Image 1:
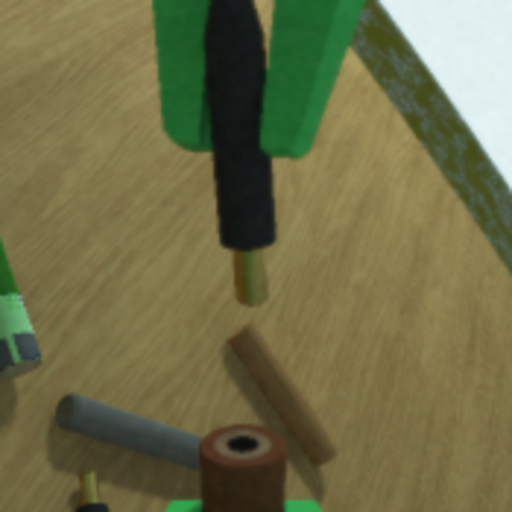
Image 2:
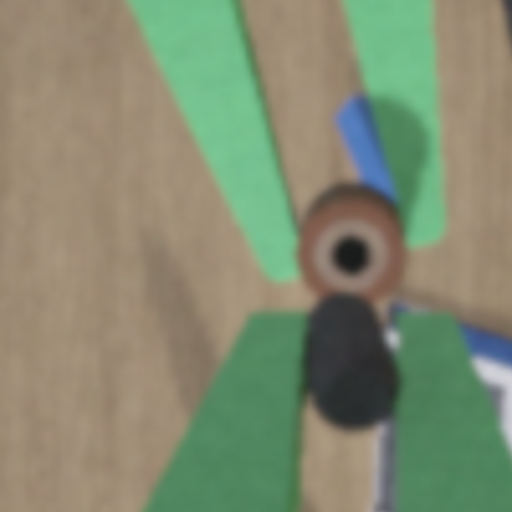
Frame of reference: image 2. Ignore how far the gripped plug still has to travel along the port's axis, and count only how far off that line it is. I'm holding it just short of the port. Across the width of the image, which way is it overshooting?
To the left.

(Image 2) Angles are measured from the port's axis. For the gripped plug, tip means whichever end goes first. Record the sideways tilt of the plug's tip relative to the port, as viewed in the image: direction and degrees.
Left, 3°

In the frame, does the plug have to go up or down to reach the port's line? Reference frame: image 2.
It has to go up in the frame.

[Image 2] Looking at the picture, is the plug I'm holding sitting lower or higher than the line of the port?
lower

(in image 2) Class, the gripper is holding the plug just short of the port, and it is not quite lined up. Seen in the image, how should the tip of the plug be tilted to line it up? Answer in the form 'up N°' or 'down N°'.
up 2°

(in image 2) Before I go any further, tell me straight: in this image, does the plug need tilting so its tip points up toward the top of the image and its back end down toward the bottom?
Yes
